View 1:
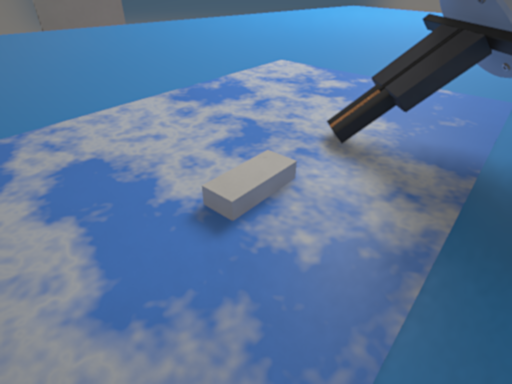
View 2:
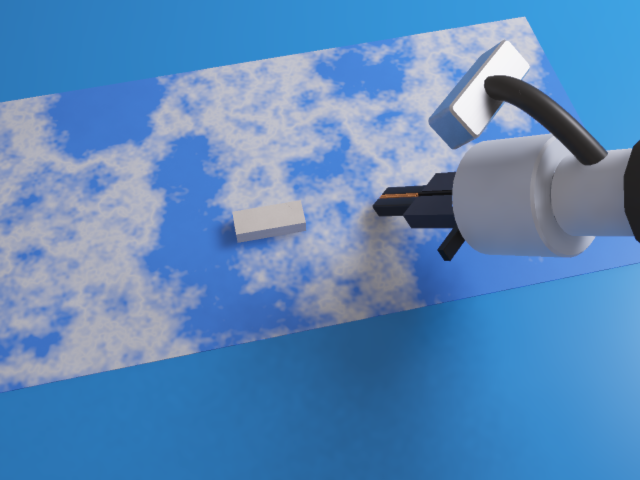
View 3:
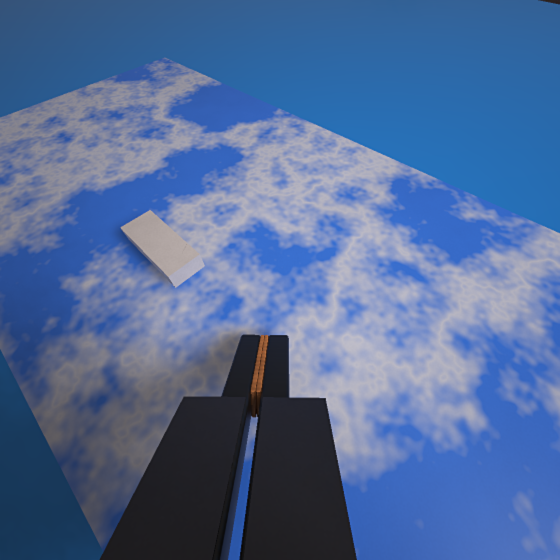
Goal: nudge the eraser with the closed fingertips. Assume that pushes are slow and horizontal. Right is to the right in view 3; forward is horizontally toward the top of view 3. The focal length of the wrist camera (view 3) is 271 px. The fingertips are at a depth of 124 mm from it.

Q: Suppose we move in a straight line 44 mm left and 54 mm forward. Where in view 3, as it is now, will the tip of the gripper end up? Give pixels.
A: (189, 253)

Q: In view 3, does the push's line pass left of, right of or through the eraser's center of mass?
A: Right of it

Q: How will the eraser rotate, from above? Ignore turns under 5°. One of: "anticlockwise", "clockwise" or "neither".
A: anticlockwise
